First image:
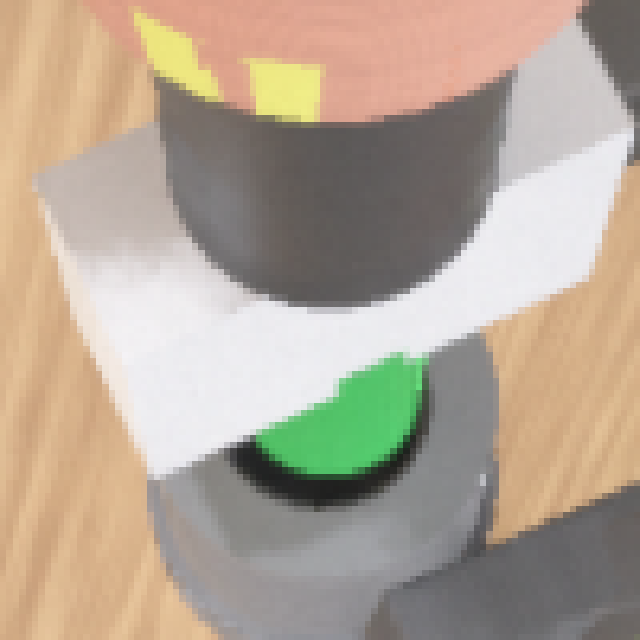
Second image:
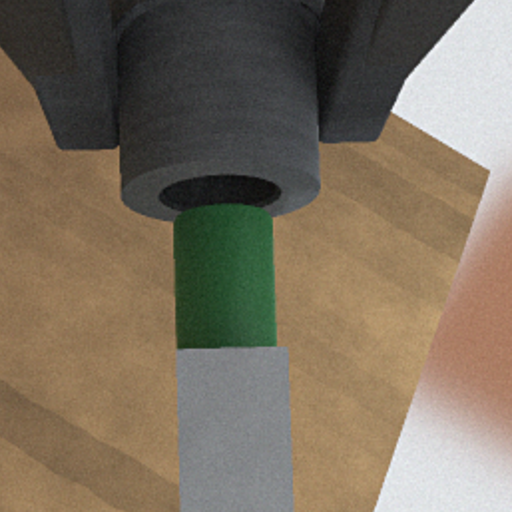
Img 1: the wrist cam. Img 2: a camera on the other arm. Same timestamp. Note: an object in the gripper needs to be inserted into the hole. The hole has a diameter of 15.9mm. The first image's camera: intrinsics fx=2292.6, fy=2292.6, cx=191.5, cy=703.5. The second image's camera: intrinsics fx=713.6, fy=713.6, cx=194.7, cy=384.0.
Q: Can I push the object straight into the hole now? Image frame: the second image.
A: Yes. It's lined up and straight, so guide it straight in.
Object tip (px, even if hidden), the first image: (329, 390)
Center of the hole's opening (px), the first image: (321, 404)
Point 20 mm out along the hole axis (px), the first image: (321, 315)
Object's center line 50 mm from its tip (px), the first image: (332, 105)
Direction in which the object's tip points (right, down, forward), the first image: [0.06, 0.18, 0.98]
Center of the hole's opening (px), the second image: (219, 196)
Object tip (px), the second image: (222, 218)
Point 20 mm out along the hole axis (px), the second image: (224, 337)
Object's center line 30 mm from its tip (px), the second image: (229, 433)
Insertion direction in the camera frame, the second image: [-0.03, -1.00, 0.06]
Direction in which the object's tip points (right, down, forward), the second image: [-0.03, -1.00, 0.06]
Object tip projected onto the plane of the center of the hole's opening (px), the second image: (221, 195)
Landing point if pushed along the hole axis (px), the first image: (329, 404)
